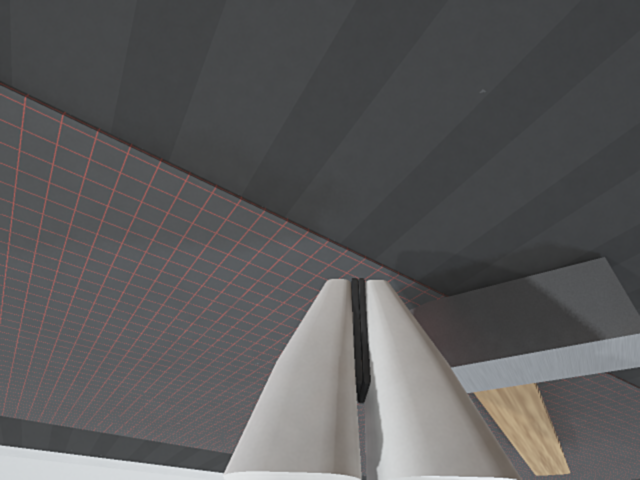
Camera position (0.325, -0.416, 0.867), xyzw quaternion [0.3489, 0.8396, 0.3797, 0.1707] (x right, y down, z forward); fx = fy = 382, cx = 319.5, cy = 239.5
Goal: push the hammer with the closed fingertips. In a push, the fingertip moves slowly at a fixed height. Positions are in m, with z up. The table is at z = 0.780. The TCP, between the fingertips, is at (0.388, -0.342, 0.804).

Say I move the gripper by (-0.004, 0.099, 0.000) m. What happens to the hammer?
It slides along with almost no turn.
